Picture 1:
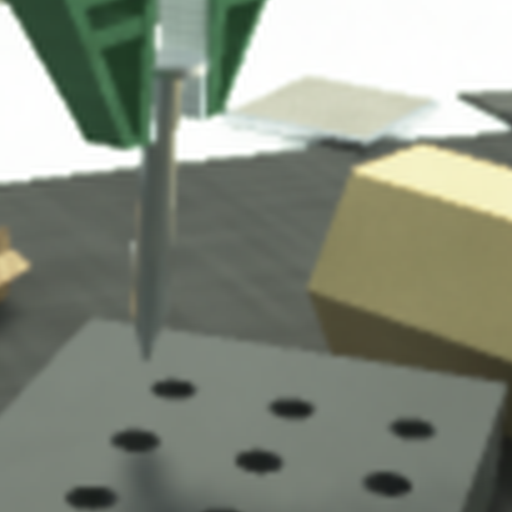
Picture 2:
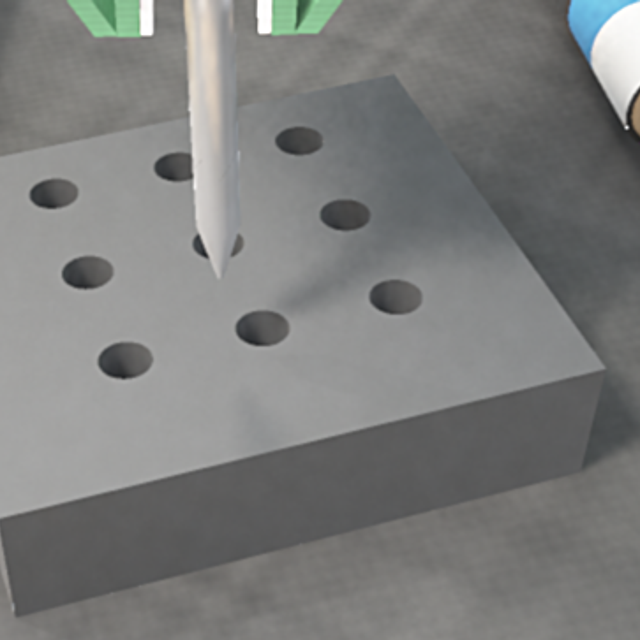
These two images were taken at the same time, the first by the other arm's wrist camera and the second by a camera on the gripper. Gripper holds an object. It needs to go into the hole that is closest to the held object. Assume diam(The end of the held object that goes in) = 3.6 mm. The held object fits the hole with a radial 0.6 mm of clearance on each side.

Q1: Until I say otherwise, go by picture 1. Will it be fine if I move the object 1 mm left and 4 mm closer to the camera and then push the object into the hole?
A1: Not yet. Tilt the object's tail end 2.1° left, pivoting on its tip. Then make that move, and push it straight in.
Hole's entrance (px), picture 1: (135, 440)
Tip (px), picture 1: (146, 359)
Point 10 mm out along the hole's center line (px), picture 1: (137, 346)
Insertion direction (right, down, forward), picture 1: [-0.01, 0.84, 0.55]
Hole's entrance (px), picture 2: (262, 328)
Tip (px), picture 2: (220, 277)
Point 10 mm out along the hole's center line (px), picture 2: (263, 234)
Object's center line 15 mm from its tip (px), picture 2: (213, 116)
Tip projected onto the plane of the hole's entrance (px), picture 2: (221, 340)
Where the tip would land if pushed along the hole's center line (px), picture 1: (144, 423)
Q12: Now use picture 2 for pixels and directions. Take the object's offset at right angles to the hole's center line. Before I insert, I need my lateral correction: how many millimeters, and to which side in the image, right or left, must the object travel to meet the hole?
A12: 4 mm, right
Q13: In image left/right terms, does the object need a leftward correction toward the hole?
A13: No
